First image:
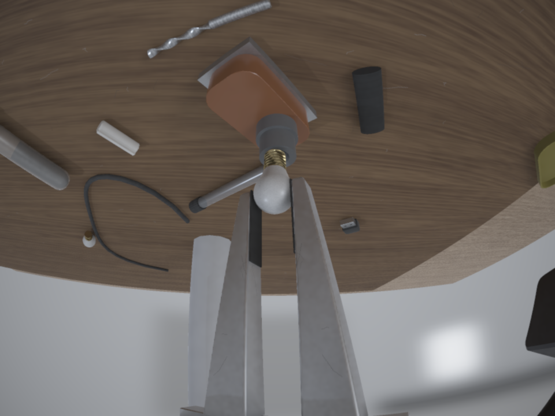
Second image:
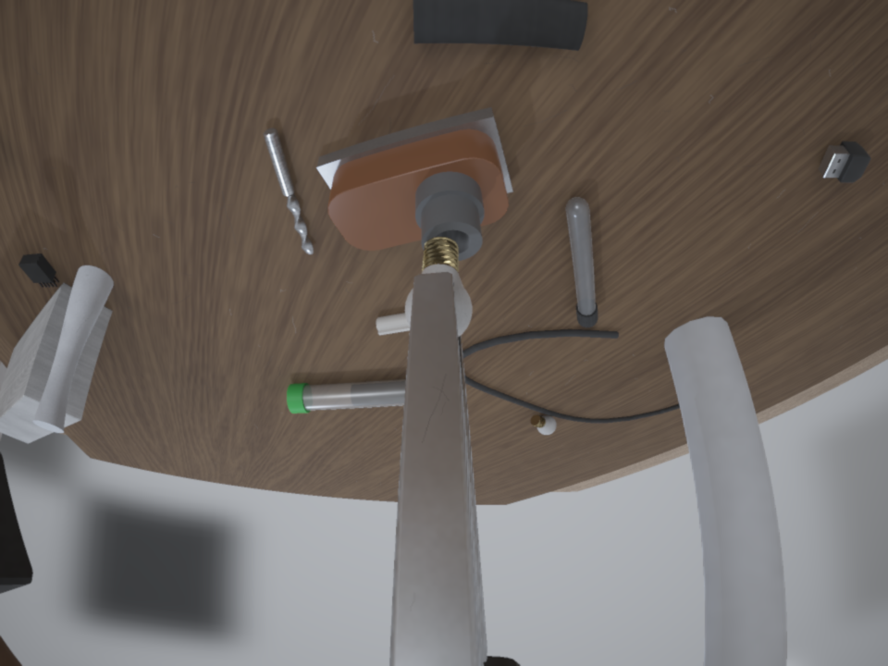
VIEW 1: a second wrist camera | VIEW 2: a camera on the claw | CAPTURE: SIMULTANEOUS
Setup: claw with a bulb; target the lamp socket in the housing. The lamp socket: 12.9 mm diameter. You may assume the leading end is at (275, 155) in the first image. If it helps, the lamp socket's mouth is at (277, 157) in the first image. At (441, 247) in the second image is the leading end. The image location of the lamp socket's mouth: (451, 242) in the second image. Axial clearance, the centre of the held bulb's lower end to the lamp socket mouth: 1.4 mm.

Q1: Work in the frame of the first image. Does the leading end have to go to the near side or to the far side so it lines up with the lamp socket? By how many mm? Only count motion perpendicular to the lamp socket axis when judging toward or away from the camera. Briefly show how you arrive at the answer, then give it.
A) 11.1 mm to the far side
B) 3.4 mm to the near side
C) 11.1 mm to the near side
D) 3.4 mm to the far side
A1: The first image: leading end at (275, 155), lamp socket at (277, 157)
The second image: leading end at (441, 247), lamp socket at (451, 242)
Let g be the gap along the axis, d the offset away from the first image's camera, and s the offset to the right in the first image
s ≈ -1.5 mm
In the first image it looks -1.0 mm out along the axis: 0.78 g + 0.63 d = -1.0
In the second image it looks -3.7 mm across the axis (right is positive): 0.93 d + 0.36 s = -3.7
Solving: g = 1.5 mm, d = -3.4 mm
Answer: D

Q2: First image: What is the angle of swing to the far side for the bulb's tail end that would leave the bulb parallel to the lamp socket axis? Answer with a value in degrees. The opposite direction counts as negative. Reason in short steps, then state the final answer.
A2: Leading end at (275, 155)
30 mm back along its center line: (274, 201)
If it were straight, that would be at (276, 203)
The difference has a component of 2.1 px to the near side
At about 1.03 px/mm, that's 2.1 / 1.03 = 2.0 mm
Its tail end leans asin(2.0 / 30) = 4° that way, so its leading end points to the far side
Answer: 4

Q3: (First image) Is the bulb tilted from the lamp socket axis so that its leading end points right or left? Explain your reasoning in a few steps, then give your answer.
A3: Leading end at (275, 155)
30 mm back along its center line: (274, 201)
If it were straight, that would be at (276, 203)
The difference has a component of 2.4 px left
At about 2.06 px/mm, that's 2.4 / 2.06 = 1.2 mm
Its tail end leans asin(1.2 / 30) = 2° that way, so its leading end points right
Answer: right

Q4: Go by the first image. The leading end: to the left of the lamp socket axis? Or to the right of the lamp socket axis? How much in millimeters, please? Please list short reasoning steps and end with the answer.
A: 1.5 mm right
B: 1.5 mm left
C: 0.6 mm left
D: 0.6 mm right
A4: Leading end at (275, 155), lamp socket at (277, 157)
Gap along the axis ≈ 1.4 mm
Pushed straight in, it lands at (274, 153)
Its miss has a component of 2.7 px left
Scale that way ≈ 1.81 px/mm
Offset = 2.7 / 1.81 = 1.5 mm
Answer: B

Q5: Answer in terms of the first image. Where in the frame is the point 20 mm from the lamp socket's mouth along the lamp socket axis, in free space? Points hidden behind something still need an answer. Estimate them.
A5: (279, 187)

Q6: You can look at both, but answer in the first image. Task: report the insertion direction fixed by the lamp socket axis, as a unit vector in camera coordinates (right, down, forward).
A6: [-0.04, -0.88, 0.48]

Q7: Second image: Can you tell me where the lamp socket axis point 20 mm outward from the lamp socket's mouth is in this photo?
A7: (455, 290)

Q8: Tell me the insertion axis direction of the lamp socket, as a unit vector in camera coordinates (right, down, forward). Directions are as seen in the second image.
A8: [-0.04, -0.87, 0.50]

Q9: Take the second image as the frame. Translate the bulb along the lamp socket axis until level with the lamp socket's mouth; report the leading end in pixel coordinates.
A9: (441, 243)

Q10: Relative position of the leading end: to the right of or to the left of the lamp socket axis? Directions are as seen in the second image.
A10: left

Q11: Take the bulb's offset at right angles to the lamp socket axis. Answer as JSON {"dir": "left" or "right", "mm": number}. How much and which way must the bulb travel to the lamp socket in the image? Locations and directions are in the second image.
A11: {"dir": "right", "mm": 3.7}
